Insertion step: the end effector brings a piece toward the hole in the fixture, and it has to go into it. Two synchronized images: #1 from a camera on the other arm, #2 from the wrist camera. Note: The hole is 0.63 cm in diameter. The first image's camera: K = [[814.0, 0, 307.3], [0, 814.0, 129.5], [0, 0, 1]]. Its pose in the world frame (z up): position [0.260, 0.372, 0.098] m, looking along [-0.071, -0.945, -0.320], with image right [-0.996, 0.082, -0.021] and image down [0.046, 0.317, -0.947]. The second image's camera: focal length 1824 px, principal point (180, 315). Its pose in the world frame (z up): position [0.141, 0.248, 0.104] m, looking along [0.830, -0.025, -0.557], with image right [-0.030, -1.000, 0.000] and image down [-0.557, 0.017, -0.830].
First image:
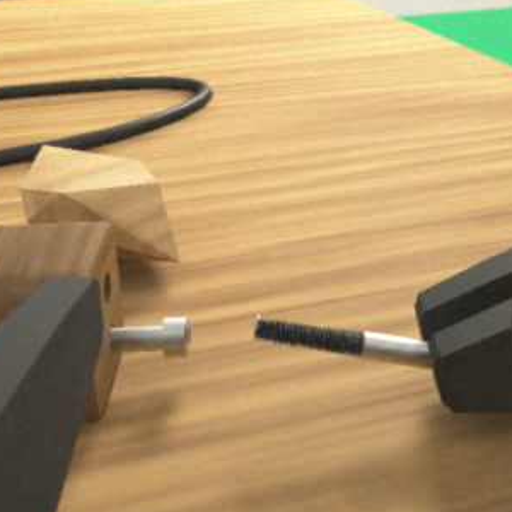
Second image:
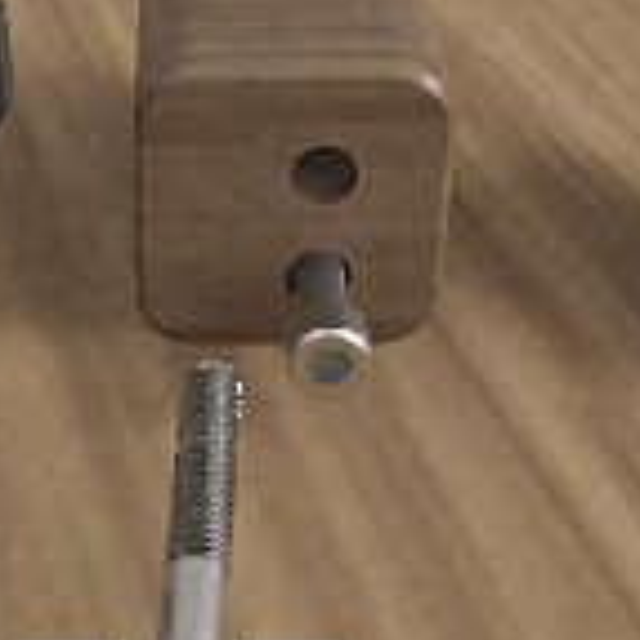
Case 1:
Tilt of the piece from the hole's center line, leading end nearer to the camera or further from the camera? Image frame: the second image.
Nearer
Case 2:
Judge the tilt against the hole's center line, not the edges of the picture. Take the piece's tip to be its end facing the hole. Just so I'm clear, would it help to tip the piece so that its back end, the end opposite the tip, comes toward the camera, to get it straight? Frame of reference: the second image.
Yes
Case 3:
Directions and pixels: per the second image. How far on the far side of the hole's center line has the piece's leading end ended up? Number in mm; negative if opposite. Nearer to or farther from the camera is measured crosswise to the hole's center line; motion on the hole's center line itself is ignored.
2
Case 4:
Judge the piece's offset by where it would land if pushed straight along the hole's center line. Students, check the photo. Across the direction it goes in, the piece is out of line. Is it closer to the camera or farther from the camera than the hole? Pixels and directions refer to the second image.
Farther
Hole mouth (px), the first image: (107, 289)
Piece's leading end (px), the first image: (254, 328)
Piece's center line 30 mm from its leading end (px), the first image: (416, 353)
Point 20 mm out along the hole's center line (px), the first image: (211, 284)
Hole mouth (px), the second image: (324, 175)
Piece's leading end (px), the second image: (212, 381)
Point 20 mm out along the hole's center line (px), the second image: (339, 292)
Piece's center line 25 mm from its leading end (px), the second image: (191, 633)
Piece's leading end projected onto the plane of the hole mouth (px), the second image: (208, 206)
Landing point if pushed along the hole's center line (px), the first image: (98, 335)
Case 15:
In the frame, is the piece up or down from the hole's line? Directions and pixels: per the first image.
It's down from the line in the frame.
